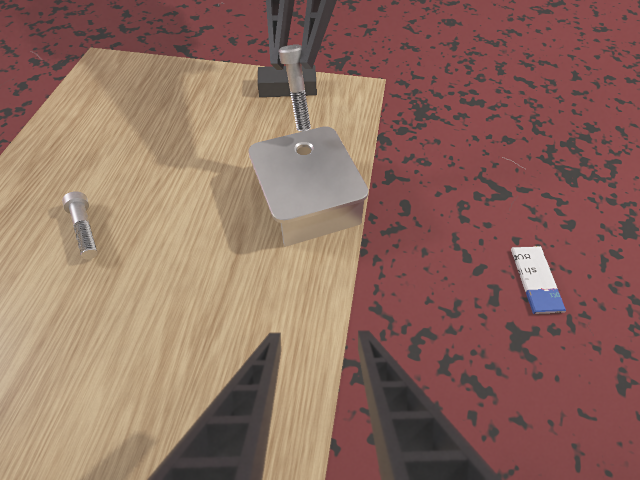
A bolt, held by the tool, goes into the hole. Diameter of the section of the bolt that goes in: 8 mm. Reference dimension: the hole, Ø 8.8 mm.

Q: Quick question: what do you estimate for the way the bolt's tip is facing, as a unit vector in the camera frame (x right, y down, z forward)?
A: [0.12, 0.81, 0.57]
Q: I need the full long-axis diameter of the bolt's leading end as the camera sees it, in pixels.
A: 14
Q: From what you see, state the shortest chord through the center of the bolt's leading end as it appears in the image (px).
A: 5
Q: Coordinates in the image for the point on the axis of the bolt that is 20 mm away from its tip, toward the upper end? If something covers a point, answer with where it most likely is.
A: (297, 92)
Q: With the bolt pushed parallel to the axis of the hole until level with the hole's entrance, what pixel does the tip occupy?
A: (304, 141)
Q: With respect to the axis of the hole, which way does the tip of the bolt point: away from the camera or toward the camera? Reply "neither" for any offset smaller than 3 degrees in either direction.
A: Toward
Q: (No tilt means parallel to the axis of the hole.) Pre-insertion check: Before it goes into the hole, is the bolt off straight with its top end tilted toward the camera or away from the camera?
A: Its top end is tilted 19° away from the camera.
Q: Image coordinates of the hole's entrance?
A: (303, 148)
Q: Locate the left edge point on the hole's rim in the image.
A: (295, 148)
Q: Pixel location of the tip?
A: (303, 128)
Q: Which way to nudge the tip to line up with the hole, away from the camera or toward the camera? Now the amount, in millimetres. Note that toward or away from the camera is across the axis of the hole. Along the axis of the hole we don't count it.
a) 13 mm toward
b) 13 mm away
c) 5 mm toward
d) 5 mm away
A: c
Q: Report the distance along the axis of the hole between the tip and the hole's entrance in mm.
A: 9 mm
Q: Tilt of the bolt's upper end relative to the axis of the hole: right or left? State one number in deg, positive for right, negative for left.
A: -6
